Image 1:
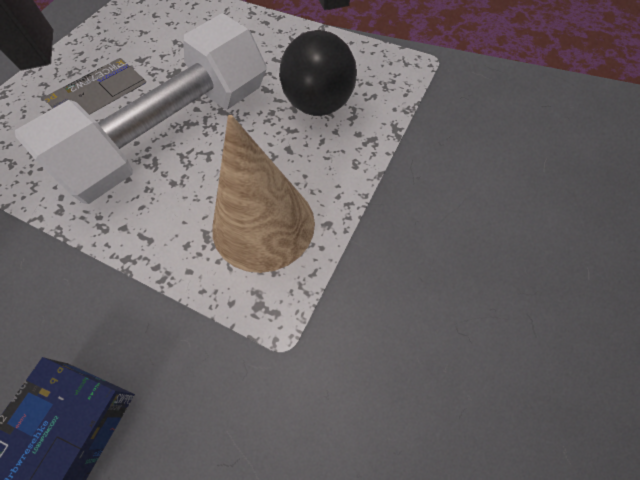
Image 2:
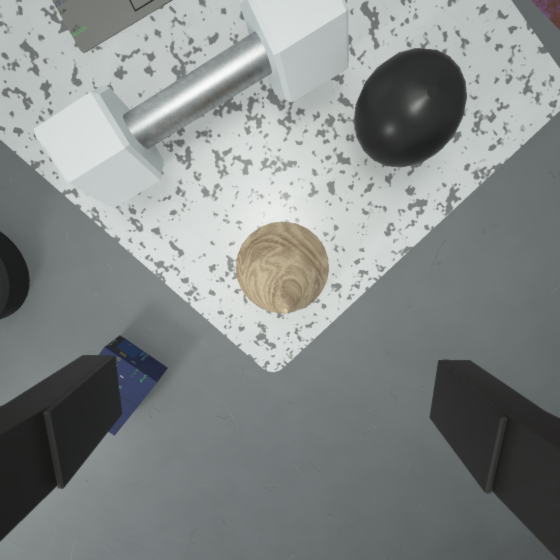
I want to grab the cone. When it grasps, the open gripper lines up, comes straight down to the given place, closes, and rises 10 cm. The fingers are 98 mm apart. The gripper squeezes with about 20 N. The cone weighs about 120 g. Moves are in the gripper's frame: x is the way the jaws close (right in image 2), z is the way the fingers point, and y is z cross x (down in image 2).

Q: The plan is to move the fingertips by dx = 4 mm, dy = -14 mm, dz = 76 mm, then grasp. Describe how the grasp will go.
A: It's held firmly, and lifts cleanly.

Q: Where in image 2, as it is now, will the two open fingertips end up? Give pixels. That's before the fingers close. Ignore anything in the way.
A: (197, 283) and (372, 286)

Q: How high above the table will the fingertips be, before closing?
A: 90 mm
